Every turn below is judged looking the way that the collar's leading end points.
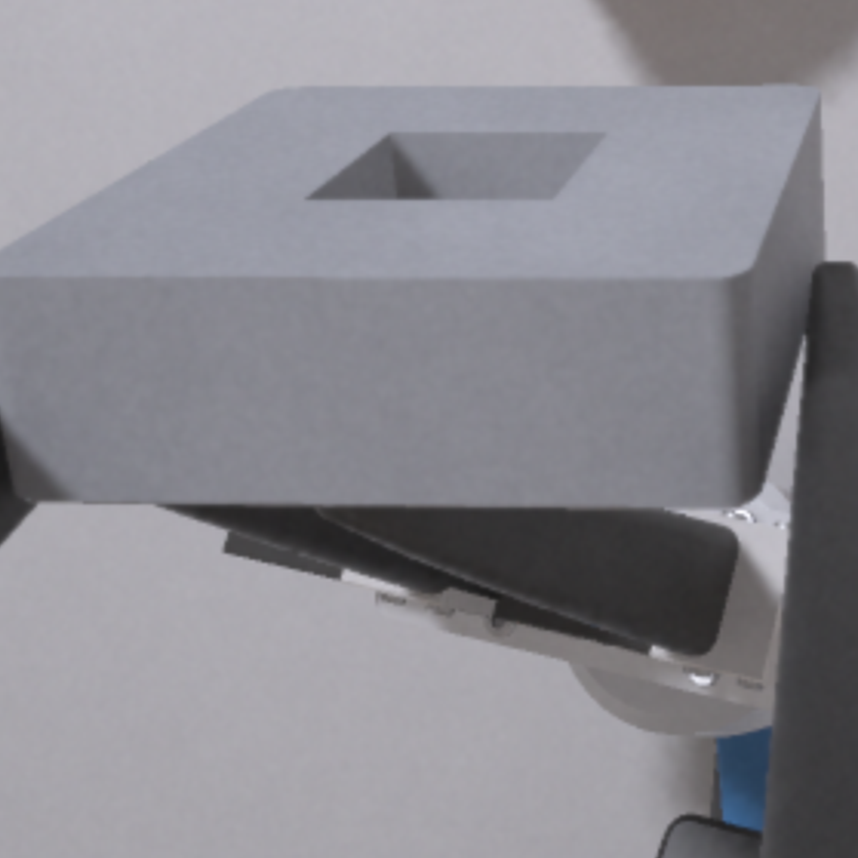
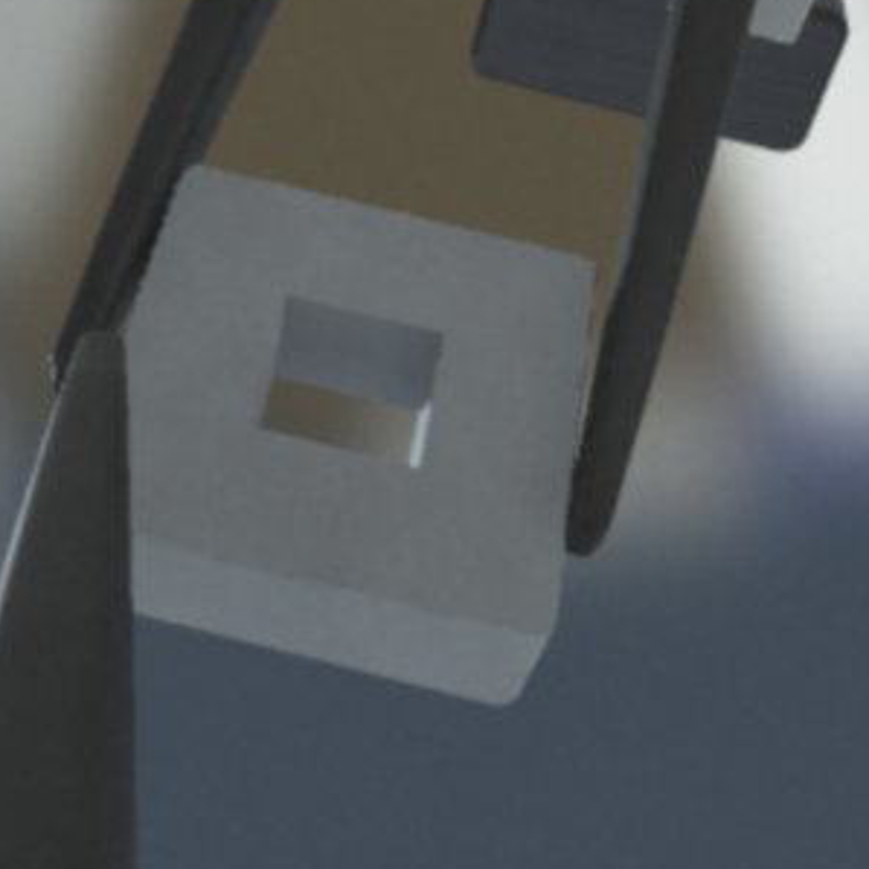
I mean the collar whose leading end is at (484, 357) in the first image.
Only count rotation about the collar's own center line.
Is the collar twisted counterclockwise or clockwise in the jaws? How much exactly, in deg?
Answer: clockwise, 4.3°
